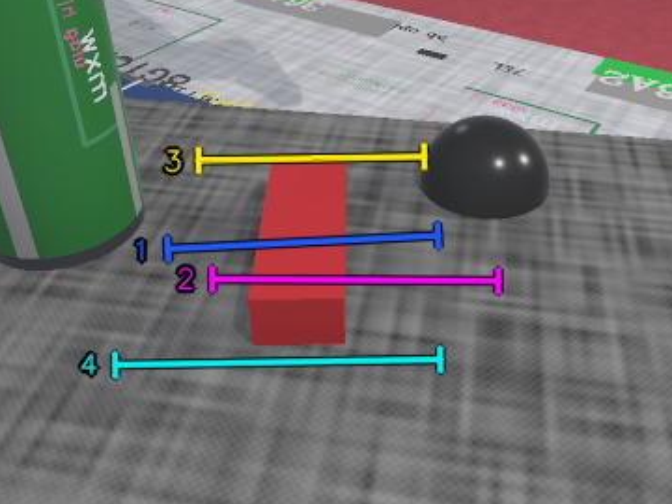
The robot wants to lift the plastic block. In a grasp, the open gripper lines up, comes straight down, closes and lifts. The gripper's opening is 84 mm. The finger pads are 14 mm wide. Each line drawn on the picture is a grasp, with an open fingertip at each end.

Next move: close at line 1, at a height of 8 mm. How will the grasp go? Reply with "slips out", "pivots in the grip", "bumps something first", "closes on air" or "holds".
holds
